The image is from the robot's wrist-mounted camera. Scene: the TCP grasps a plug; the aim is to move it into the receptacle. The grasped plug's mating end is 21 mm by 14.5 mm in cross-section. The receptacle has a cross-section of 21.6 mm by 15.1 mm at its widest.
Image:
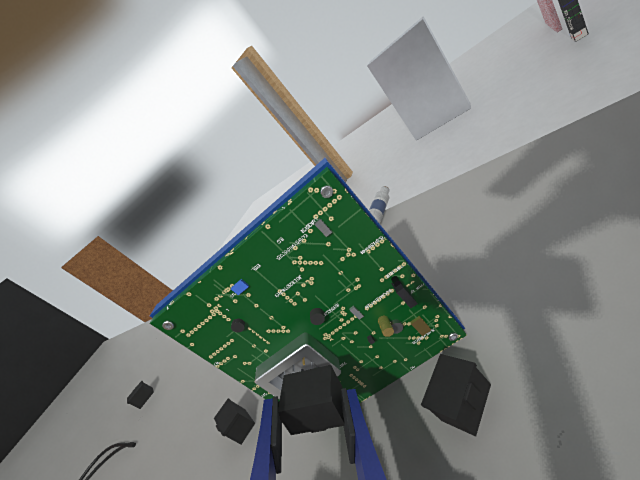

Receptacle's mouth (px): (298, 377)
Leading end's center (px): (313, 380)
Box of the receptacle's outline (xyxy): [268, 356, 327, 398]
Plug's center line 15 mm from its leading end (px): (310, 415)
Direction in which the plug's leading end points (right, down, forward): [0.05, -0.47, 0.88]
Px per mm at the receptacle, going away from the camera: 1.6
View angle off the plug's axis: 53°
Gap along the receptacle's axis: 0.6 cm
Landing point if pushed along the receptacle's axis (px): (312, 369)
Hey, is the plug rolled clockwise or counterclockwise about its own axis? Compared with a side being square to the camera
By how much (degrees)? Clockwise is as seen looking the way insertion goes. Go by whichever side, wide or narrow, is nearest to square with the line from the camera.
Counterclockwise, 24°
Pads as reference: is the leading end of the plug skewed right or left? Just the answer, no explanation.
Right
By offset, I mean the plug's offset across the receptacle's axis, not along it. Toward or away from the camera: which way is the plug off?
Toward the camera
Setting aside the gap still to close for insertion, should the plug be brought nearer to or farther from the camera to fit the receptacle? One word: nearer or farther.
farther
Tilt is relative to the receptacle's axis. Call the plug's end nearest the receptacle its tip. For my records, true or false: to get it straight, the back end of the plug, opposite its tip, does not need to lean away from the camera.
True
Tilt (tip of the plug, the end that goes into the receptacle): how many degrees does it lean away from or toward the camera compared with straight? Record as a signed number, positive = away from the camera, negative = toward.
-2°
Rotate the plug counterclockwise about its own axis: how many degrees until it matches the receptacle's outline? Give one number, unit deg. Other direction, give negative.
19
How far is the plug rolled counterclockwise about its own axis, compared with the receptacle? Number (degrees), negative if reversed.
-19
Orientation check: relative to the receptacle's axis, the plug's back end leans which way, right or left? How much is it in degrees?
Left, 8°
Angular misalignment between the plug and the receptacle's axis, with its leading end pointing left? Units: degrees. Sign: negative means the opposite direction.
-8
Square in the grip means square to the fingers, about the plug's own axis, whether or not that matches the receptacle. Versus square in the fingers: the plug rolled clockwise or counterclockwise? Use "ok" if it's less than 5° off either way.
Counterclockwise
